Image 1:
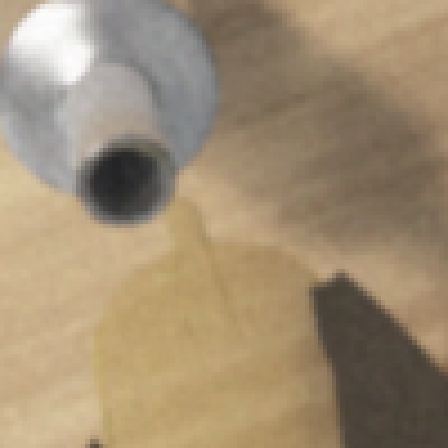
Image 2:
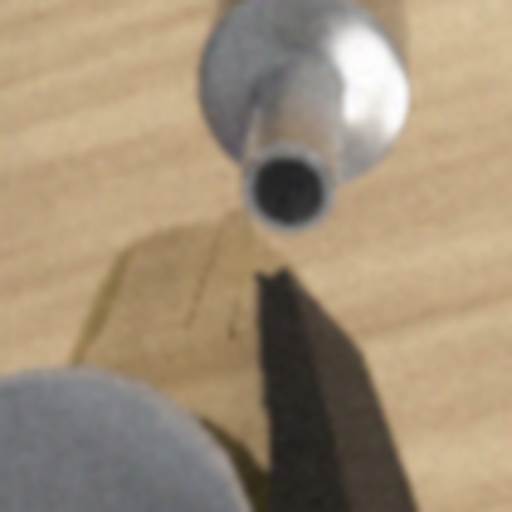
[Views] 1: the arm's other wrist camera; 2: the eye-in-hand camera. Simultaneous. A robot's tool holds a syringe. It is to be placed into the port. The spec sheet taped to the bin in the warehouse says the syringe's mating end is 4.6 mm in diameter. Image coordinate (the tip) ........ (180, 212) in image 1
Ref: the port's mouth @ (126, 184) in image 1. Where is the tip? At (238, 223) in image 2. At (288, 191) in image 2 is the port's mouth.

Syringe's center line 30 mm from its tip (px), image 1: (227, 386)
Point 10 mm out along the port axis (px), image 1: (135, 225)
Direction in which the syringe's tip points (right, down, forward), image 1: [-0.14, -0.62, 0.77]
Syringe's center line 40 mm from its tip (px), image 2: (180, 443)
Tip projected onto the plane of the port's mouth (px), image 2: (245, 188)
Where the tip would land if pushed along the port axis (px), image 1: (171, 182)
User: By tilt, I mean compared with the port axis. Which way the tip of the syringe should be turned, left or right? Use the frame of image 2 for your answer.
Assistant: It should be turned to the left.
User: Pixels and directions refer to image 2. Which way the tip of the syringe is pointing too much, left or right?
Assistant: It points too much to the right.
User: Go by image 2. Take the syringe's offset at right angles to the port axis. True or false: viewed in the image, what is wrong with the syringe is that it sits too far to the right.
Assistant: False
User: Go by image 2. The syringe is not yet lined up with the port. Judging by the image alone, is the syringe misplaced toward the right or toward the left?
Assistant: Toward the left
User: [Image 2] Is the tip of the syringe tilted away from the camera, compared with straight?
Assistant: Yes
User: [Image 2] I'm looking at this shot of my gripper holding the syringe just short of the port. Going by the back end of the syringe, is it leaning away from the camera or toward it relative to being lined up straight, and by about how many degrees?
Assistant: Toward the camera, 5°
